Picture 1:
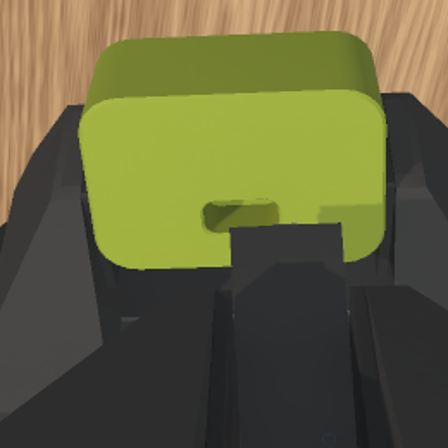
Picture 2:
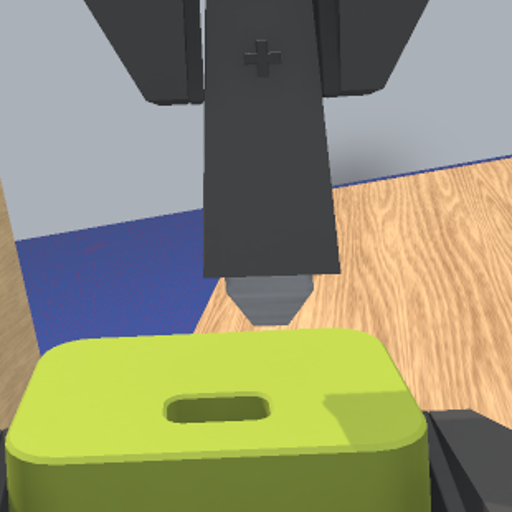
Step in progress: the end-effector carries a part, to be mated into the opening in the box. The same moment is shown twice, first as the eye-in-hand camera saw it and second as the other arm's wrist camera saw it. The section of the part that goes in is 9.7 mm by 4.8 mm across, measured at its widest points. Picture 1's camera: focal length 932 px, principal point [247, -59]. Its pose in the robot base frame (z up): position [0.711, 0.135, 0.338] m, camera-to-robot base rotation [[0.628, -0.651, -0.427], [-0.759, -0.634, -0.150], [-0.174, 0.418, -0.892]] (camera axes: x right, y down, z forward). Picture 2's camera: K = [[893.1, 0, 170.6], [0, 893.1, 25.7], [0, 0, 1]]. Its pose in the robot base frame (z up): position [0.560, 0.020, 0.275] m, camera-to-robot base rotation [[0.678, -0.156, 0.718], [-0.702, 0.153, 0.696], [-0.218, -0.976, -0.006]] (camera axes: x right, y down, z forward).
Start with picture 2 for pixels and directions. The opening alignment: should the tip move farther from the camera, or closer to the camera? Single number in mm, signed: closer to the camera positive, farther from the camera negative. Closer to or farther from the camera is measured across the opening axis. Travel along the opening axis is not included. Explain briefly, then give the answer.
Picture 2: tip at [270, 323], opening at [217, 406]
Picture 1: tip at [285, 229], opening at [241, 218]
Let g be the gap along the axis, d the offset away from picture 2's camera, and s the offset to the right in picture 2
s ≈ 6.2 mm
In picture 2 it looks 8.3 mm out along the axis: 0.91 g + 0.42 d - 0.01 s = 8.3
In picture 1 it looks 1.4 mm out along the axis: 0.67 g - 0.74 d - 0.02 s = 1.4
Solving: g = 7.2 mm, d = 4.4 mm
So: 4.4
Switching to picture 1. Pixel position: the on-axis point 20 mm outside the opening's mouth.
[239, 327]
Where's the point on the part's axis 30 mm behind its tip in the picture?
[295, 405]
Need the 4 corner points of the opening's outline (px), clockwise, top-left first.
[202, 203], [278, 200], [279, 232], [205, 235]
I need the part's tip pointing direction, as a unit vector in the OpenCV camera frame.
[0.00, -0.34, 0.94]
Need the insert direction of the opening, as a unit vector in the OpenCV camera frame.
[0.01, -0.43, 0.90]
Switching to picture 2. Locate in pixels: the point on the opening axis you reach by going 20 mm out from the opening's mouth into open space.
[207, 221]
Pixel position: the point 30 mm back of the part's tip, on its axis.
[258, 54]
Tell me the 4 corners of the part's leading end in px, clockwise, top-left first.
[251, 321], [287, 320], [289, 325], [253, 326]
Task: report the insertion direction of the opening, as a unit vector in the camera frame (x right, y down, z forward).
[0.05, 1.00, 0.03]
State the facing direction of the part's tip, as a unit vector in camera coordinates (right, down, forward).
[0.04, 1.00, -0.07]
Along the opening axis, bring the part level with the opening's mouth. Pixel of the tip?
[273, 387]
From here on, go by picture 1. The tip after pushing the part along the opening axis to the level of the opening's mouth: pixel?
[283, 194]
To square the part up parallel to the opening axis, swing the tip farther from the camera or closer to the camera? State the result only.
Closer
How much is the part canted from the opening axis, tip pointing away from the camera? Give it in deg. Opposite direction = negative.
6
